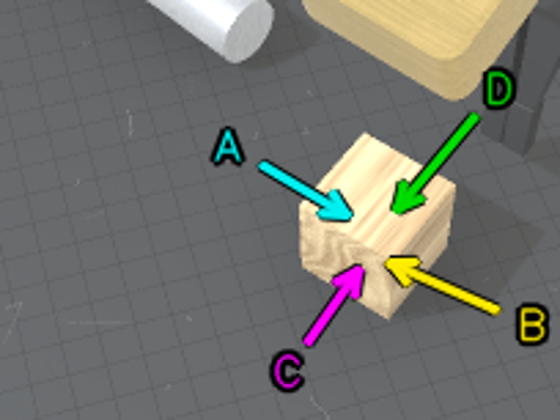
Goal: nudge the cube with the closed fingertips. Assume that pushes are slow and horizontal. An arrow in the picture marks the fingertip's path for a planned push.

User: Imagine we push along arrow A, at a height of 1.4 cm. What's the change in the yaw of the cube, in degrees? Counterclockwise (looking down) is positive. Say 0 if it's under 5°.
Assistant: 0
